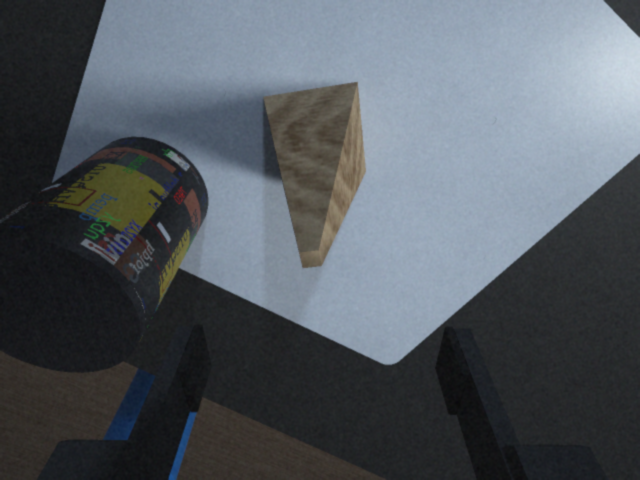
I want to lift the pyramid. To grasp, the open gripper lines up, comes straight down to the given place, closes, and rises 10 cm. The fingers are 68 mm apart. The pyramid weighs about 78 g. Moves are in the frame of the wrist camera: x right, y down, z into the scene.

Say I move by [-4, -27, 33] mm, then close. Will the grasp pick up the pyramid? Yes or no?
Yes

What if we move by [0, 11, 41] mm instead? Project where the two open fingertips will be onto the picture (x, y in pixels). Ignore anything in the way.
[236, 344] and [406, 345]

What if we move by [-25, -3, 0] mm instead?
[123, 334] and [354, 336]

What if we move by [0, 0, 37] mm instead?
[235, 319] and [409, 320]

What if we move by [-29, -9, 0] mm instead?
[110, 313] and [341, 314]

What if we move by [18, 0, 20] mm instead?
[275, 329] and [472, 330]

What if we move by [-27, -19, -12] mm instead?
[90, 284] and [349, 286]

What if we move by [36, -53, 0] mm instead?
[328, 164] and [560, 165]

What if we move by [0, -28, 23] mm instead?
[226, 248] and [418, 249]
